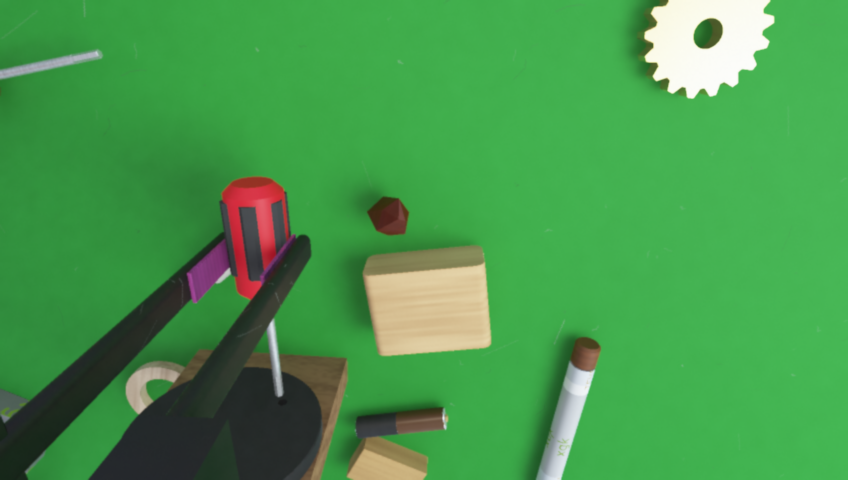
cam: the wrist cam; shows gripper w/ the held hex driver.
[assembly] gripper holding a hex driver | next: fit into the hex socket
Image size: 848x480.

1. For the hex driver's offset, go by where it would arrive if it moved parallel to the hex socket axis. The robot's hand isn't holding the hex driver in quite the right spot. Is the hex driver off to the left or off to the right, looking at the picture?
It's off to the left.
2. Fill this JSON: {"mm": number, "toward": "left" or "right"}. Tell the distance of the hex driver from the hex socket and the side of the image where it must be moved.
{"mm": 1, "toward": "right"}
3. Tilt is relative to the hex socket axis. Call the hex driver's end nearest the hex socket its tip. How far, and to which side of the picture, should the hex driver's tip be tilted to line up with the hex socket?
2° to the left
